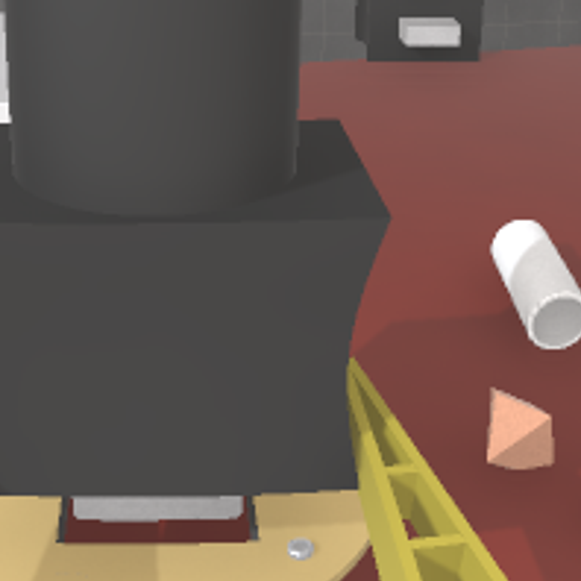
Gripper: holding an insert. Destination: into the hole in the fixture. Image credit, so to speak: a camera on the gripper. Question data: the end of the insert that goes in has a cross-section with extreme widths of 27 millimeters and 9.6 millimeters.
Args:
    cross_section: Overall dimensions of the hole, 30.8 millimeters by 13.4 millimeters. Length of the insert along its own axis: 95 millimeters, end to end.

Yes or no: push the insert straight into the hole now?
Yes. It's lined up and straight, so slide it straight in.
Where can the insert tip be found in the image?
(157, 501)
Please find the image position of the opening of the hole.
(157, 513)
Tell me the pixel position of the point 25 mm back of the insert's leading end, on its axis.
(156, 383)
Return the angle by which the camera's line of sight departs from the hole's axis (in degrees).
47
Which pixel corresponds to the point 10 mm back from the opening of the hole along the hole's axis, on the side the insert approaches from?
(157, 469)
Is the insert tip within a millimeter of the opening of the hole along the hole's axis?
no
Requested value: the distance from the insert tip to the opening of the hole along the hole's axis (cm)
0.26
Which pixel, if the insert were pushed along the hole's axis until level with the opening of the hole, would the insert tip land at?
(157, 513)
